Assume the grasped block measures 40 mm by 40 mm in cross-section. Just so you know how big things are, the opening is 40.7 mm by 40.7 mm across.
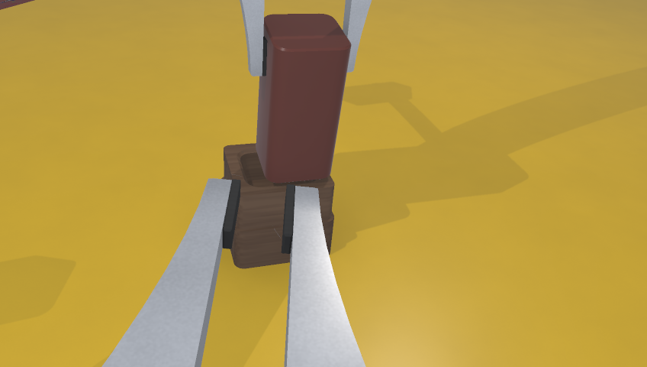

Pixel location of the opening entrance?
x=277, y=165

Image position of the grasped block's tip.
x=292, y=160

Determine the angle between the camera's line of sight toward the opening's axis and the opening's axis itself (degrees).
58.6°

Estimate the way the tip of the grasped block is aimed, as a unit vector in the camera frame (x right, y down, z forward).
[-0.12, 0.76, 0.64]

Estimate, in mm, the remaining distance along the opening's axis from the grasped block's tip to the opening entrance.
4.8 mm

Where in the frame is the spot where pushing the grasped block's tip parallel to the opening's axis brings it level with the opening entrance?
x=292, y=167

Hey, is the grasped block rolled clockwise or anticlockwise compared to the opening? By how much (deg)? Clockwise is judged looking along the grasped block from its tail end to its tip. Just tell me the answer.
0.0°

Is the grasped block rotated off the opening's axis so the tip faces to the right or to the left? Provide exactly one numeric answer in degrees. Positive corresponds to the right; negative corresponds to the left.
-1.8

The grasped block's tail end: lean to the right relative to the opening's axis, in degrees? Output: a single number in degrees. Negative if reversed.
+1.8

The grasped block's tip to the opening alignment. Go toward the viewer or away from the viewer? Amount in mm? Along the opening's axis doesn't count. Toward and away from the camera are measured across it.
Away, 1.7 mm

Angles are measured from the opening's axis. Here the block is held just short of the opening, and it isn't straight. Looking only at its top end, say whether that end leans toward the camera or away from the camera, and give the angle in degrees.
Toward the camera, 7.4°

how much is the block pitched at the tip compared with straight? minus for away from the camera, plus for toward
-7.4°
